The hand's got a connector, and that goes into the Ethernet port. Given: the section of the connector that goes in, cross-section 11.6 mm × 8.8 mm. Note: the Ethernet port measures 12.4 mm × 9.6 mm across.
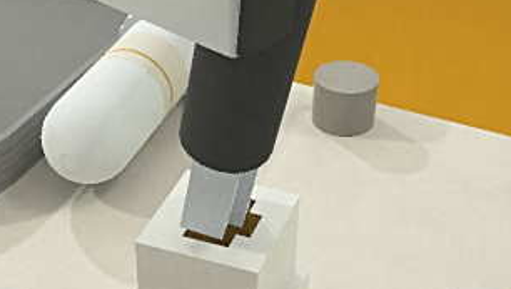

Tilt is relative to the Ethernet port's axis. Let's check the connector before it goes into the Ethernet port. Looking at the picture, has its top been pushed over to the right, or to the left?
Right

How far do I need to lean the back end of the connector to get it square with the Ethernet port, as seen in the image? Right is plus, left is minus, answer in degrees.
-8.8°

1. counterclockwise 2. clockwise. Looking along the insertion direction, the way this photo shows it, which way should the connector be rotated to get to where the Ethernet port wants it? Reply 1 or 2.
2

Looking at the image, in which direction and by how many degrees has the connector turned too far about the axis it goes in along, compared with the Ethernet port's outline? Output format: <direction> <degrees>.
counterclockwise 7.6

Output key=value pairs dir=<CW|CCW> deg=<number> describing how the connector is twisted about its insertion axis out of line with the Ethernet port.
dir=CCW deg=7.6

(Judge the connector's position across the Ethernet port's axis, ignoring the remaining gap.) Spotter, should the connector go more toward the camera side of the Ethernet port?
Yes

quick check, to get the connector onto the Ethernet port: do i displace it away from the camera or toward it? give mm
toward the camera, 0.6 mm

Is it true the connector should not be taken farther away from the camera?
Yes

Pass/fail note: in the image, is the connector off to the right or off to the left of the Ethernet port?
Off to the left

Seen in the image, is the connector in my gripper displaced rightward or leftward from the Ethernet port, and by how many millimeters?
Leftward, 1.4 mm

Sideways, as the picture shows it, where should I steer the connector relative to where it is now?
Further right

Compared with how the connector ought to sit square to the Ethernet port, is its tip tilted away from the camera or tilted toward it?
Away from the camera

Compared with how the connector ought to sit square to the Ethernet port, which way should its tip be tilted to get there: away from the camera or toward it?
Toward it
